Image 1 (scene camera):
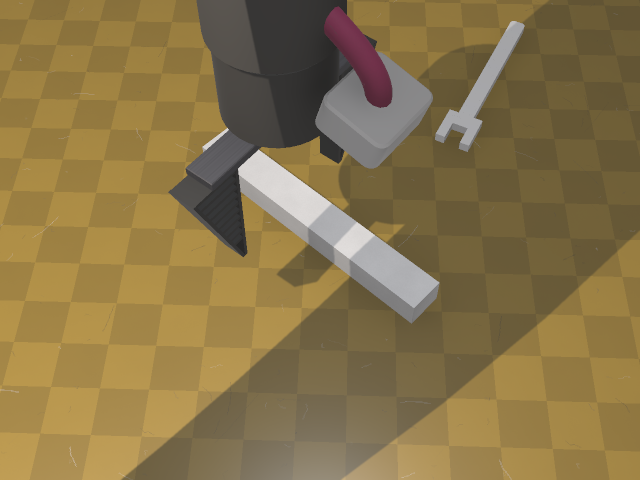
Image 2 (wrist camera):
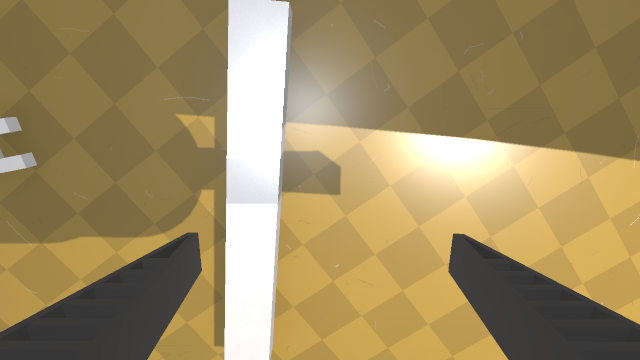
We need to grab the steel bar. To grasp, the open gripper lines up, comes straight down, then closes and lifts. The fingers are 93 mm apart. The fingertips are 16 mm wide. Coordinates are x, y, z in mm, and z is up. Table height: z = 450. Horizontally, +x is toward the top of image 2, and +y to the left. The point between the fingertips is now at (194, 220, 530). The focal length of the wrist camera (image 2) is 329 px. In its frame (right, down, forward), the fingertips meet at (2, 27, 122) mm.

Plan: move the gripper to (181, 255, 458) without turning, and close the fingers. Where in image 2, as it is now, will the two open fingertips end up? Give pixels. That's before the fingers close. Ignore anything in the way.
(185, 213) and (342, 214)

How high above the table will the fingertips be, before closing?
8 mm

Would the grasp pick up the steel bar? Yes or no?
Yes

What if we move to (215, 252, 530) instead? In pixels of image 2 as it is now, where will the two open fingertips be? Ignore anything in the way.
(101, 199) and (365, 200)
